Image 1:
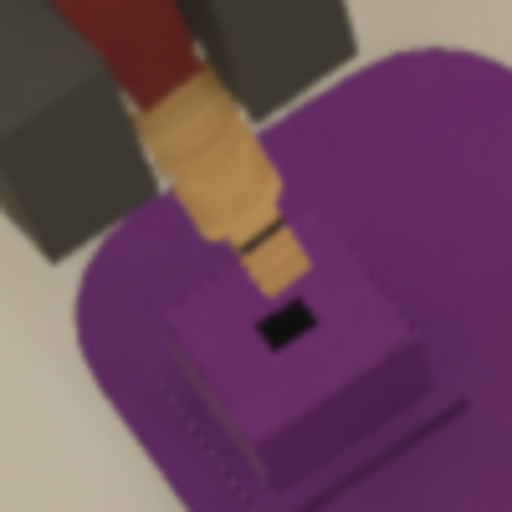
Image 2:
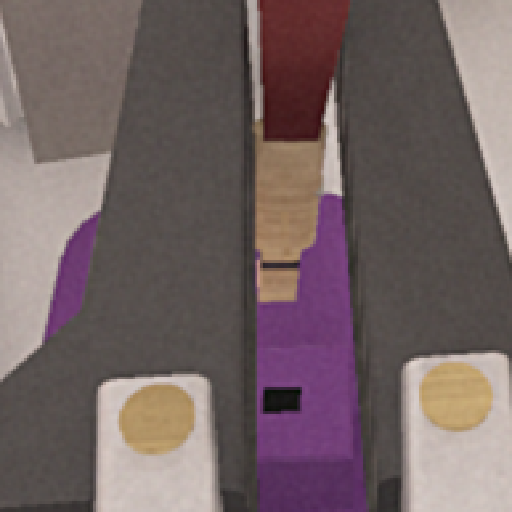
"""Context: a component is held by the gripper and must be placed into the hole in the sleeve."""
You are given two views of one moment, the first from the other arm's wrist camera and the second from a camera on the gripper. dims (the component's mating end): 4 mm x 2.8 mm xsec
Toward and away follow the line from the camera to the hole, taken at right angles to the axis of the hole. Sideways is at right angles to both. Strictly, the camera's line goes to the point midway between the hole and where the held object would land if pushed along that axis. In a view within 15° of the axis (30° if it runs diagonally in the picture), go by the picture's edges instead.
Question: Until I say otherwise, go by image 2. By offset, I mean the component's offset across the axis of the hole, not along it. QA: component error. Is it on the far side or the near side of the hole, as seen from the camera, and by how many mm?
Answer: Far side, 4 mm
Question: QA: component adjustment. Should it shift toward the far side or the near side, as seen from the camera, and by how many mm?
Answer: Near side, 4 mm
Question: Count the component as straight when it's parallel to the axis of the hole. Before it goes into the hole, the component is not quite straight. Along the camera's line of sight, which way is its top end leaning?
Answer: Toward the camera
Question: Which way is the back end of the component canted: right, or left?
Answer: It's canted right.
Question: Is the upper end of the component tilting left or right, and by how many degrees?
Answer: Right, 5 degrees
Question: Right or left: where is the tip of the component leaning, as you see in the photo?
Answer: left
